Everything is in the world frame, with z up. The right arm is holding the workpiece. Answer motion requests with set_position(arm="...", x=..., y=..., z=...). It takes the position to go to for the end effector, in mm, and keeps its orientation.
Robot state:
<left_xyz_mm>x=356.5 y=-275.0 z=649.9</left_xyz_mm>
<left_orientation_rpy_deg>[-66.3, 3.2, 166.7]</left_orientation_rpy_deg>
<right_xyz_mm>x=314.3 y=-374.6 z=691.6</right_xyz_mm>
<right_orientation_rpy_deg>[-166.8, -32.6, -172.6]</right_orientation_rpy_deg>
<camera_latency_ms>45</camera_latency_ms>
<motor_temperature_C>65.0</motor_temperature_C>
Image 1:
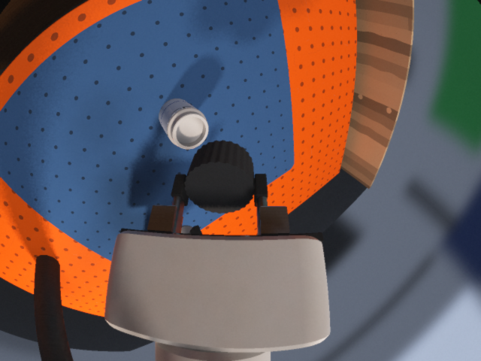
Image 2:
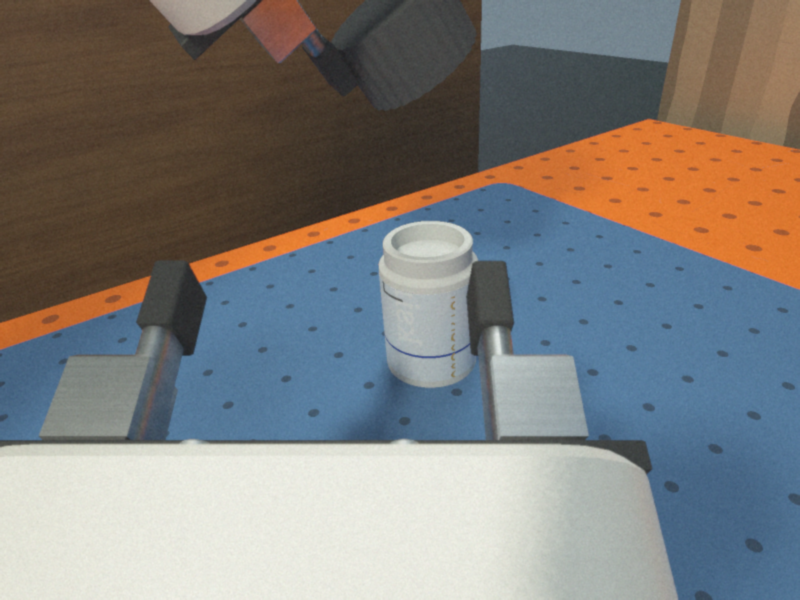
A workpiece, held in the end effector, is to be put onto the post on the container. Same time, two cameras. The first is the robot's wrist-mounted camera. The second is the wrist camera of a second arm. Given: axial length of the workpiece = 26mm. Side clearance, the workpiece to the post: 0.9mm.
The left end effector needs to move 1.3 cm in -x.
set_position(arm="left", x=343.5, y=-275.0, z=649.9)
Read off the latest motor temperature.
65.0 C
